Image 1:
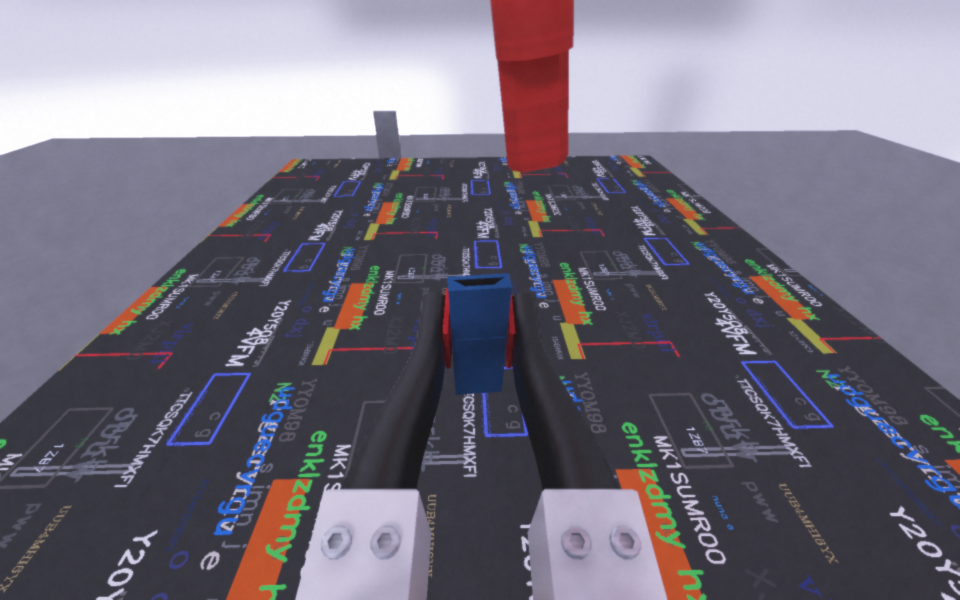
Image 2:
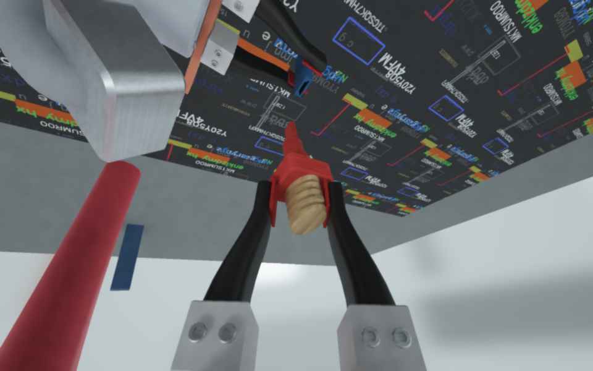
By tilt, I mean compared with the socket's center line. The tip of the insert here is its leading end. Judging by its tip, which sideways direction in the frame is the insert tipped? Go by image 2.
Left

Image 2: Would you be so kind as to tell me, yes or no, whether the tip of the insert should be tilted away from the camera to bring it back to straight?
No

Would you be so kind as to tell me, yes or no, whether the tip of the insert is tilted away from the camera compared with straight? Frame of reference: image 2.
Yes

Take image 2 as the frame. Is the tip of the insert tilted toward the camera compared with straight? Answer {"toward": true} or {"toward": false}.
{"toward": false}

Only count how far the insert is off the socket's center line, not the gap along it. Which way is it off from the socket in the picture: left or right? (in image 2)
Left

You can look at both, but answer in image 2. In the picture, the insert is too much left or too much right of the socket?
Too much left

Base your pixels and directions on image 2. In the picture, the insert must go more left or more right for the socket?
More right

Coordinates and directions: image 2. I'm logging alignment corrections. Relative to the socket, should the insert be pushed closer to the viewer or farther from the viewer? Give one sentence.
It should be pushed closer to the viewer.
